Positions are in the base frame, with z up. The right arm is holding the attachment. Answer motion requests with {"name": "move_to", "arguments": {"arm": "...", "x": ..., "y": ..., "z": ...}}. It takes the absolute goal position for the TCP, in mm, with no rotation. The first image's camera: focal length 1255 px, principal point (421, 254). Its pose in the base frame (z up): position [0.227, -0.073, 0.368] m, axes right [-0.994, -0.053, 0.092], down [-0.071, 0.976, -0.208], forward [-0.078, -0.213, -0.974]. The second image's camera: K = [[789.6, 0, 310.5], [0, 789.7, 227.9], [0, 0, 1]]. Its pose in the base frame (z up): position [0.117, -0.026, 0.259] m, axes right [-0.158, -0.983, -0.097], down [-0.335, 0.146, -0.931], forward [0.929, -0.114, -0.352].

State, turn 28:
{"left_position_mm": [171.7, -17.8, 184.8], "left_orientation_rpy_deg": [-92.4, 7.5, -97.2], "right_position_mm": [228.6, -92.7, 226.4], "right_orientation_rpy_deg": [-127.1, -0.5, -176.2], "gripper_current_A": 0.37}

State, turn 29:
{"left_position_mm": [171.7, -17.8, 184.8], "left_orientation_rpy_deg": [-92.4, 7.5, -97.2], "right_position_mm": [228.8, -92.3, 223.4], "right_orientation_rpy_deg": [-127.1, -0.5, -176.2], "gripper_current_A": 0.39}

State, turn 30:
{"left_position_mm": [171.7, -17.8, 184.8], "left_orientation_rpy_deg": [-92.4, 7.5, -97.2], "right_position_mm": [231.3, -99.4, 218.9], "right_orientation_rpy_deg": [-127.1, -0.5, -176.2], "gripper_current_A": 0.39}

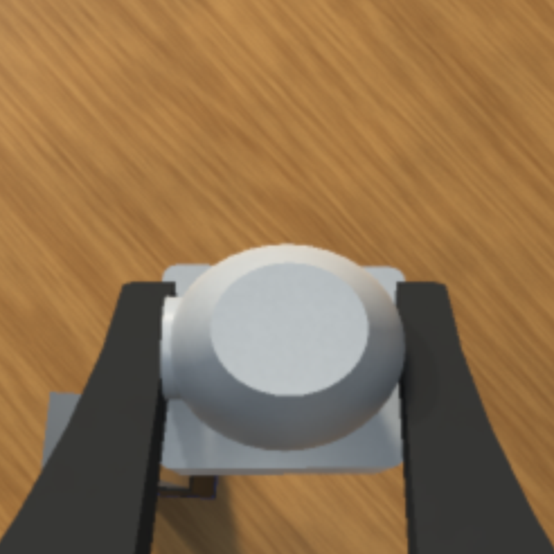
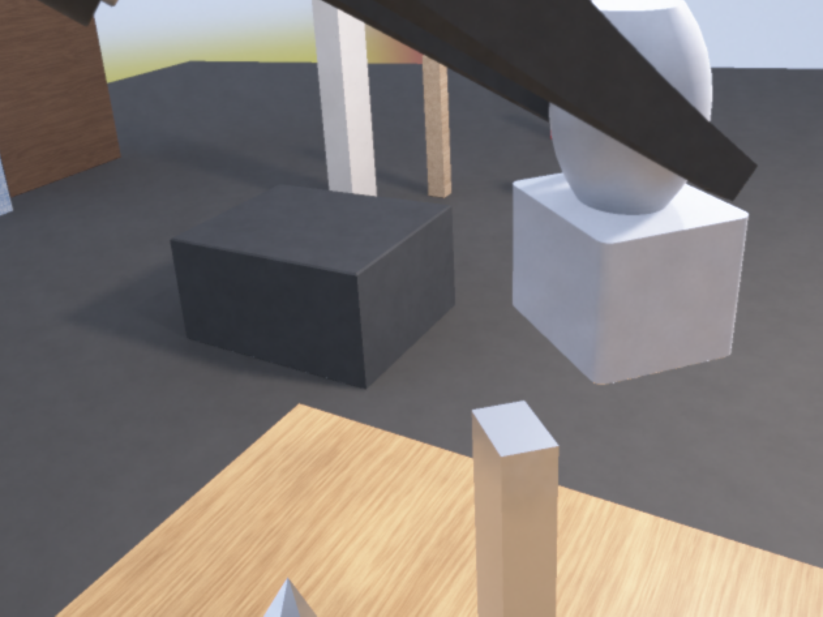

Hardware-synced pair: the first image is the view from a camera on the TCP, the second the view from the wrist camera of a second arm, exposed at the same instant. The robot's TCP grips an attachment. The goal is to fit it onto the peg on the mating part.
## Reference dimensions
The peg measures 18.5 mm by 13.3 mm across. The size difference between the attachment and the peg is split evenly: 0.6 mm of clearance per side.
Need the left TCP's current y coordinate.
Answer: -17.8 mm

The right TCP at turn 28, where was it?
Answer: [228.6, -92.7, 226.4]

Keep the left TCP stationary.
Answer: {"name": "move_to", "arguments": {"arm": "left", "x": 171.7, "y": -17.8, "z": 184.8}}
